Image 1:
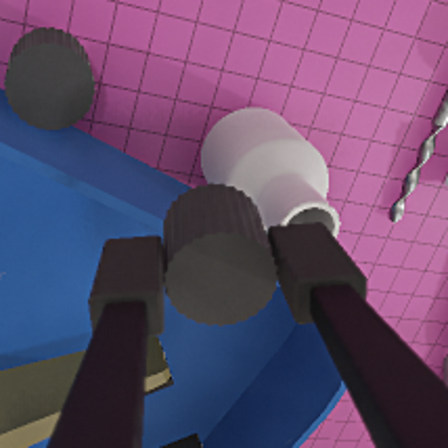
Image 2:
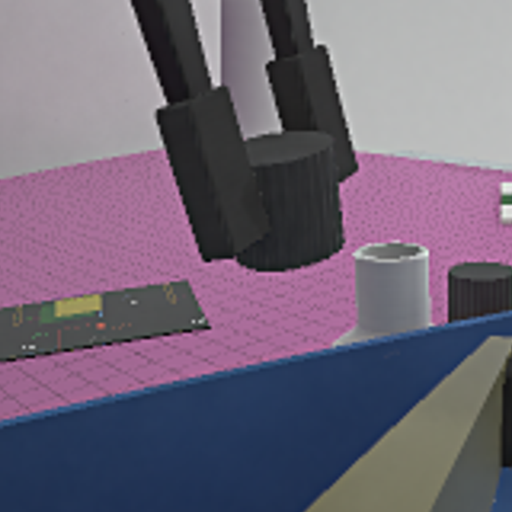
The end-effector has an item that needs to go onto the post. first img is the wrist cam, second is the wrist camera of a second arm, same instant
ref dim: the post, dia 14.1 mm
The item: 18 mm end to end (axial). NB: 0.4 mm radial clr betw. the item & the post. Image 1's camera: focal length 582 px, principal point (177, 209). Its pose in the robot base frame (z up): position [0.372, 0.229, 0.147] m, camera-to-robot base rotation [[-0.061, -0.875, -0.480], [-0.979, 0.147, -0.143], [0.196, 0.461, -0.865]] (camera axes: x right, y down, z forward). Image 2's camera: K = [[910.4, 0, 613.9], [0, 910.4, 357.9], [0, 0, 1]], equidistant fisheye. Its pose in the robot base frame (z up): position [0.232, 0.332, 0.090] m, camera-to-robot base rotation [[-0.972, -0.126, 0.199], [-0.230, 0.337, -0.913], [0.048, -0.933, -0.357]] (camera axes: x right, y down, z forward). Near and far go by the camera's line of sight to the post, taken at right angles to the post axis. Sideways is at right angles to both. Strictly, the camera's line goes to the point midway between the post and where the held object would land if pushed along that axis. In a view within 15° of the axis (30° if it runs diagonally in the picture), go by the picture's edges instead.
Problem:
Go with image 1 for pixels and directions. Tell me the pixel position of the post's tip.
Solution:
(309, 231)
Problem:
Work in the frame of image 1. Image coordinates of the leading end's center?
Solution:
(212, 227)
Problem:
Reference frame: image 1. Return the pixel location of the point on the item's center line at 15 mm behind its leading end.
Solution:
(219, 272)
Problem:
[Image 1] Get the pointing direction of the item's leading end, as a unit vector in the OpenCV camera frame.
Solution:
[-0.03, -0.48, 0.88]
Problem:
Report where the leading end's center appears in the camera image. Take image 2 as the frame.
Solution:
(289, 248)
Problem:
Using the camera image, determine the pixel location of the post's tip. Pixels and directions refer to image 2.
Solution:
(391, 251)
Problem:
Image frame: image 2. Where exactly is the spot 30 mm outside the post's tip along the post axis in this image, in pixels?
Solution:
(390, 89)
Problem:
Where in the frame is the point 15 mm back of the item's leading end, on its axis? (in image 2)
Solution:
(277, 162)
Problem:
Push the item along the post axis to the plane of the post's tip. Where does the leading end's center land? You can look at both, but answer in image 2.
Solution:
(291, 278)
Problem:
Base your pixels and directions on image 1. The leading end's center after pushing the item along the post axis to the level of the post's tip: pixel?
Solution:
(205, 214)
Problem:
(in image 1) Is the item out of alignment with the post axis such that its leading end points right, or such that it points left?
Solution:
right
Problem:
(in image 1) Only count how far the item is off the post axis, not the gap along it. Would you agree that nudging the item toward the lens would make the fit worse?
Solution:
Yes
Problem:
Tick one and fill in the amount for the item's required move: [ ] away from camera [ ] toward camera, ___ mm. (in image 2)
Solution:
Away from camera, 15 mm
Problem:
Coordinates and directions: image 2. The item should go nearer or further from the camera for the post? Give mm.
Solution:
Further, 15 mm.
